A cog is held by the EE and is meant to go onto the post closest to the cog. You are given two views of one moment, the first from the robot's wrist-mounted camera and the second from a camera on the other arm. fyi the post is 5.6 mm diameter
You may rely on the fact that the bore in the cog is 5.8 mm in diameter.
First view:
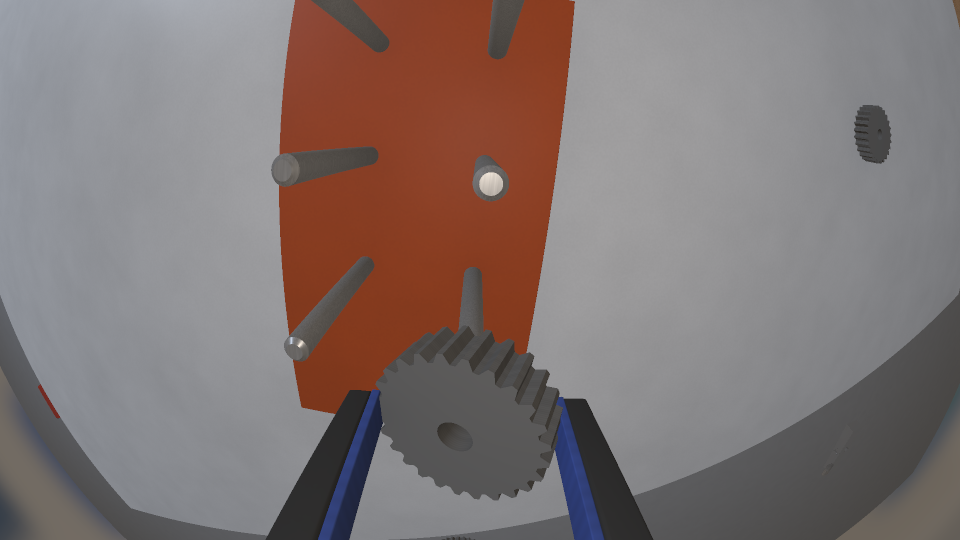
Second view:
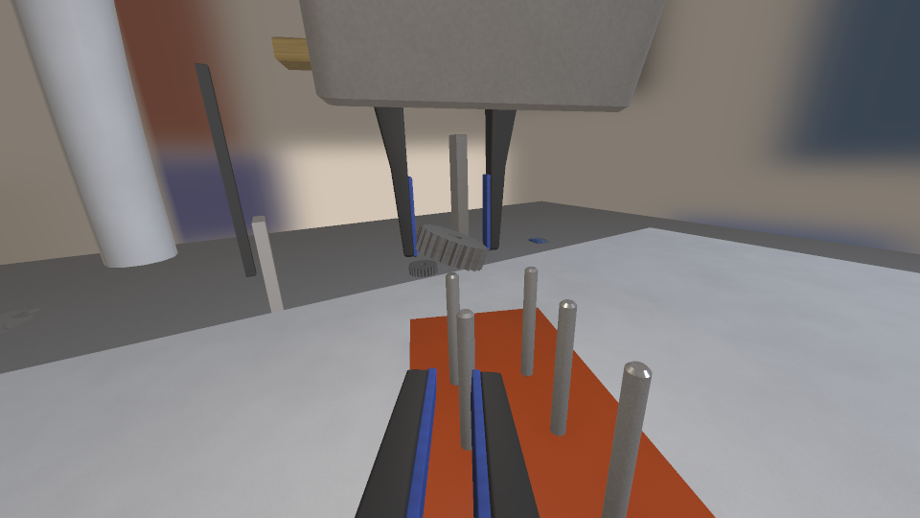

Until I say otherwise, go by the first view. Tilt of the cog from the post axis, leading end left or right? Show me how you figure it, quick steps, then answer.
Leading end at (476, 403)
10 mm back along its center line: (451, 442)
If it were straight, that would be at (476, 446)
The difference has a component of 25.1 px left
At about 6.86 px/mm, that's 25.1 / 6.86 = 3.7 mm
Its rear end leans asin(3.7 / 10) = 22° that way, so its leading end points right
Answer: Right
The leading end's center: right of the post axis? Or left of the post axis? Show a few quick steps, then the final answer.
Leading end at (476, 403), post at (469, 375)
Gap along the axis ≈ 7.4 mm
Pushed straight on, it lands at (476, 378)
Its miss has a component of 7.1 px right
Scale that way ≈ 5.48 px/mm
Offset = 7.1 / 5.48 = 1.3 mm
Answer: Right
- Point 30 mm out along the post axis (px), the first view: (465, 514)
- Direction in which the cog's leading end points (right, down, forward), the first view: [0.36, -0.29, 0.88]
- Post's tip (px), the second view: (452, 273)
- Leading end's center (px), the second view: (448, 256)
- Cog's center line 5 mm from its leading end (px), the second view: (452, 245)
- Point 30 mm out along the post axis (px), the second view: (449, 200)
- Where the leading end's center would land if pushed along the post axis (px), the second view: (448, 273)
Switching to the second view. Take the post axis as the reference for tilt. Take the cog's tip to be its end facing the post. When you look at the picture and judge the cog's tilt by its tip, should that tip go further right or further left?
The tip should go further right.
